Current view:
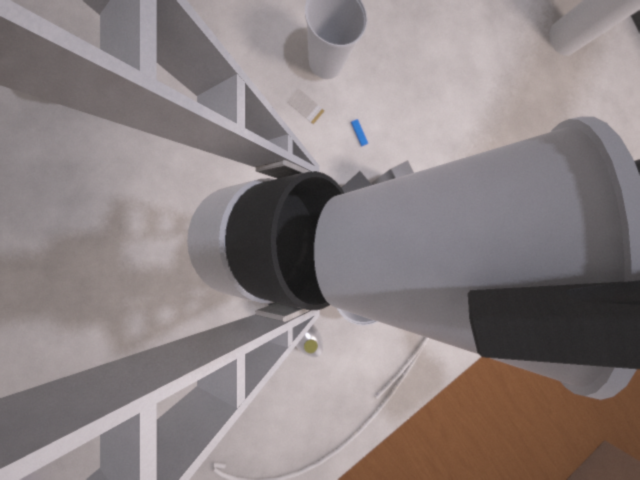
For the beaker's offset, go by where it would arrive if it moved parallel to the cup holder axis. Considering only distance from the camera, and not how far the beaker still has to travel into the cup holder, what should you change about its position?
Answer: Move it closer to the camera
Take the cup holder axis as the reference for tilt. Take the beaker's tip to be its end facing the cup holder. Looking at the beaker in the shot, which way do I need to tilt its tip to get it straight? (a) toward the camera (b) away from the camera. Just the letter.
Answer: b
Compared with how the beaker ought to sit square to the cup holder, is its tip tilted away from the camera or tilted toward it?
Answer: Toward it
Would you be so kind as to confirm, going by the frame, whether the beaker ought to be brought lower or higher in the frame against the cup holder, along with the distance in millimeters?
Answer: Higher, 3.7 mm
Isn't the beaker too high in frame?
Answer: No
